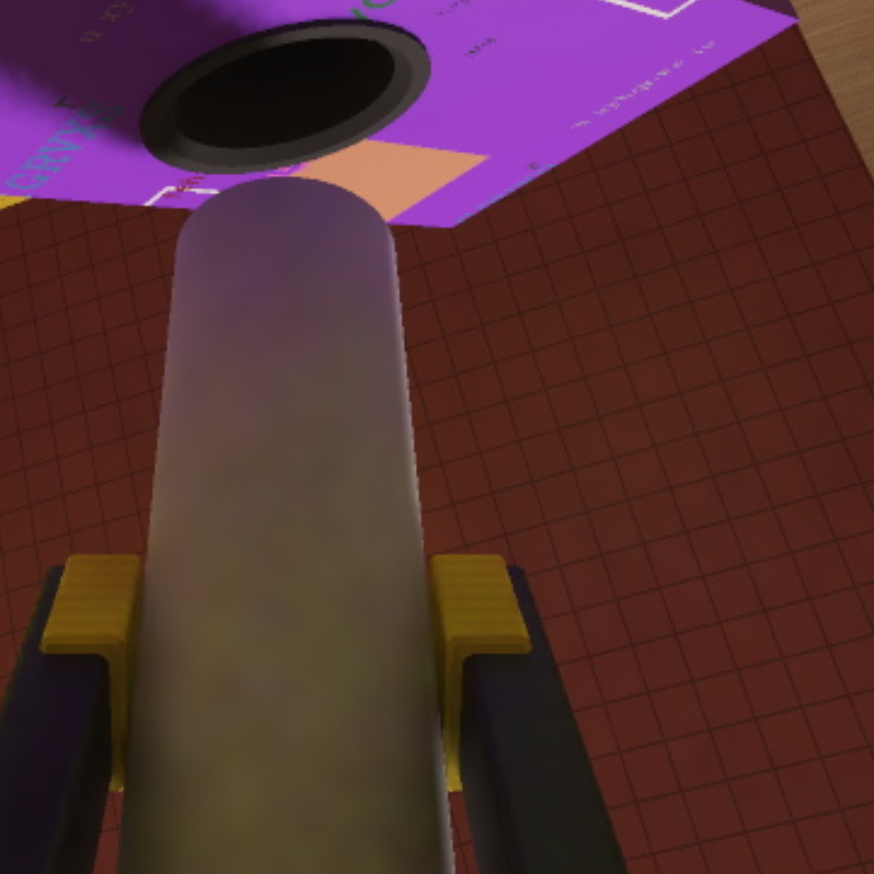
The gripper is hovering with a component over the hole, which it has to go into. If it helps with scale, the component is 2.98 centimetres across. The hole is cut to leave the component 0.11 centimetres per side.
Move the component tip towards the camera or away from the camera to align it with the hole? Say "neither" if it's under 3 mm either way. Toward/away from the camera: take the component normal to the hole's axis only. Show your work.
Tip at [285, 257], hole at [287, 107]
Gap along the axis ≈ 19.5 mm
Pushed straight in, it lands at [253, 131]
Its miss has a component of 14.8 px away from the camera
Scale that way ≈ 3.05 px/mm
Offset = 14.8 / 3.05 = 4.9 mm
So: towards
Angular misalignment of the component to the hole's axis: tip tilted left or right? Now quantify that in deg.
right, 10 degrees
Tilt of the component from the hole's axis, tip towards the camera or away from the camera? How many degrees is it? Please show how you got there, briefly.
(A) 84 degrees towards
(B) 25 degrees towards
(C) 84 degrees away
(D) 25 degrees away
If it were straight, the component would be seen about 71° from end-on
It's seen about 46° from end-on
Its tail end leans 71 - 46 = 25° towards the camera, so its tip points away from the camera
So: D
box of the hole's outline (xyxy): [175, 46, 398, 160]
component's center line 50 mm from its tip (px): [285, 604]
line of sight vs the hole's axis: 64 degrees
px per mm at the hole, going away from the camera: 3.1
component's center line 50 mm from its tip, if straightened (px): [385, 642]
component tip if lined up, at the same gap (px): [323, 234]
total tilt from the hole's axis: 28 degrees
